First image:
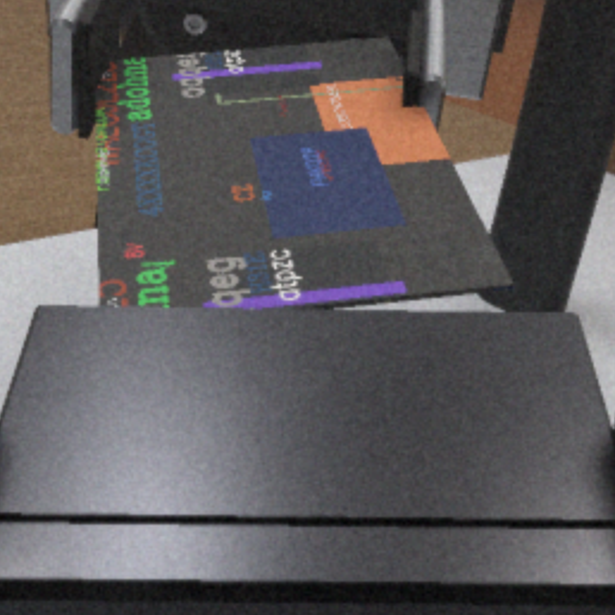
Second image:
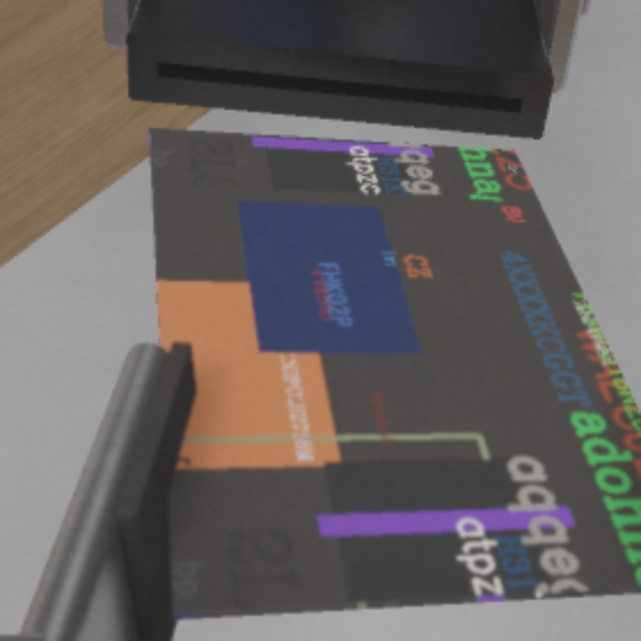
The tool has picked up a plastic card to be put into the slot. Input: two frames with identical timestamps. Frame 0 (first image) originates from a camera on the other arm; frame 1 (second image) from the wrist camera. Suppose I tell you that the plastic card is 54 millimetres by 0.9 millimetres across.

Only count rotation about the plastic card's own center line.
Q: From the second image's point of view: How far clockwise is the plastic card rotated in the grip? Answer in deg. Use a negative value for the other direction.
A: 9

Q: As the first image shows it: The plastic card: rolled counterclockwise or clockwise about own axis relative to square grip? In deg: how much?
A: 9° counterclockwise

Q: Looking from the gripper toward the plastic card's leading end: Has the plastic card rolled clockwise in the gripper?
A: Yes

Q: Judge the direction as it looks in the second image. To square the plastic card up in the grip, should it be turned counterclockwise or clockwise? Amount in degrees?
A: 9° counterclockwise
